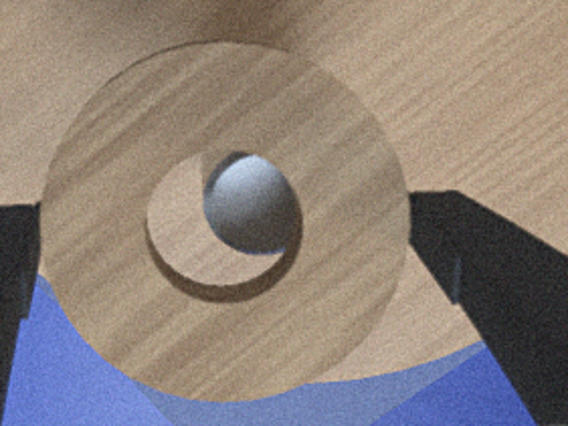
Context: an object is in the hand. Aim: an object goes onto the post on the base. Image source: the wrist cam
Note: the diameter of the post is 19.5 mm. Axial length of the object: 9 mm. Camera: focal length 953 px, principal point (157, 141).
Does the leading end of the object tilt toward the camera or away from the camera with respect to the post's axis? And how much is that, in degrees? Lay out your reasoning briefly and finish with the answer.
Leading end at (221, 213)
10 mm back along its center line: (224, 229)
If it were straight, that would be at (223, 239)
The difference has a component of 9.8 px toward the camera
At about 6.33 px/mm, that's 9.8 / 6.33 = 1.5 mm
Its rear end leans asin(1.5 / 10) = 9° that way, so its leading end points away from the camera
Final answer: away, 9 degrees
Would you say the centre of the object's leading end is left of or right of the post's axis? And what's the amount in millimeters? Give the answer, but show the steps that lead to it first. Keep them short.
Leading end at (221, 213), post at (263, 204)
Gap along the axis ≈ 6.0 mm
Pushed straight on, it lands at (219, 199)
Its miss has a component of 42.3 px left
Scale that way ≈ 6.21 px/mm
Offset = 42.3 / 6.21 = 6.8 mm
Final answer: left, 6.8 mm
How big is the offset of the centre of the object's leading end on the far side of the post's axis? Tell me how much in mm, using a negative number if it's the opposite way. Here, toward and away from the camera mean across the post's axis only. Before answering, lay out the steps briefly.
Leading end at (221, 213), post at (263, 204)
Gap along the axis ≈ 6.0 mm
Pushed straight on, it lands at (219, 199)
Its miss has a component of 11.2 px toward the camera
Scale that way ≈ 5.75 px/mm
Offset = 11.2 / 5.75 = 1.9 mm
Final answer: -1.9
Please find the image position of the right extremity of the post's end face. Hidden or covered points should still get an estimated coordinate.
(315, 196)
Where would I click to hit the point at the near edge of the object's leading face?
(193, 42)
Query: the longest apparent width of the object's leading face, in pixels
347 px
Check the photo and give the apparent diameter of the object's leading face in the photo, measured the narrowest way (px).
336 px
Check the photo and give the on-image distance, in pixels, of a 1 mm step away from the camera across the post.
5.7
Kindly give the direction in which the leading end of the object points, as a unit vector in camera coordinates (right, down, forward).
[0.02, -0.16, 0.99]
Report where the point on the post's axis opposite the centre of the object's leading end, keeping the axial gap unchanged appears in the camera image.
(266, 218)
